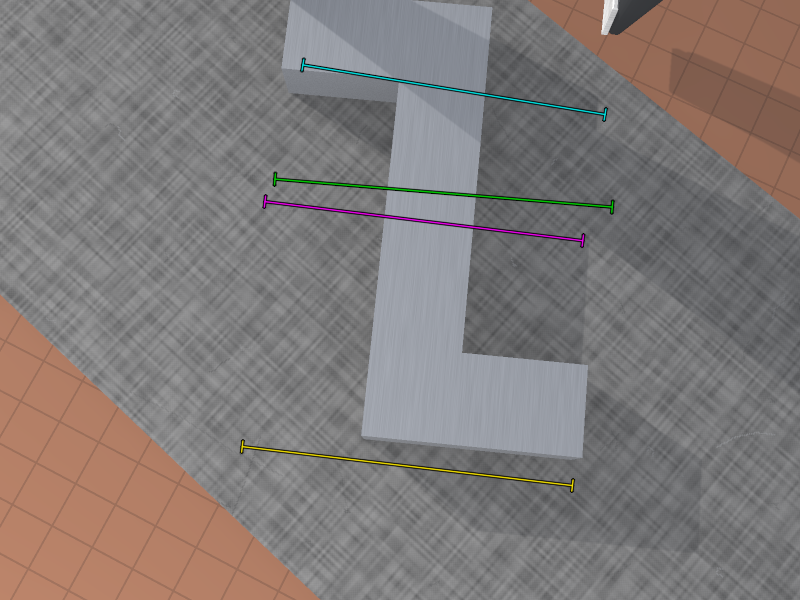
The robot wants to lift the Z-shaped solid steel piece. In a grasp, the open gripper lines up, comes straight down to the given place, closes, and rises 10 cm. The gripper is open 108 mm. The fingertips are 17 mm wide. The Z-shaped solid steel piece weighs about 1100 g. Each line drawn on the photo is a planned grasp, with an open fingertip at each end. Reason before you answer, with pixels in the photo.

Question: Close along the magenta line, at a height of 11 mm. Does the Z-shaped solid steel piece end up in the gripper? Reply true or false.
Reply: Open fingertips: (264, 201) and (582, 240)
Way in: clear.
The fingers overlap it by 9 mm from their tips.
Width at the pads: 29 mm
Once gripped, the pads press on it head-on.
Weight: about 1100 g
Center of mass: (429, 220), 1 mm horizontally from the middle of where it's gripped
The pads can hold that.
Answer: true
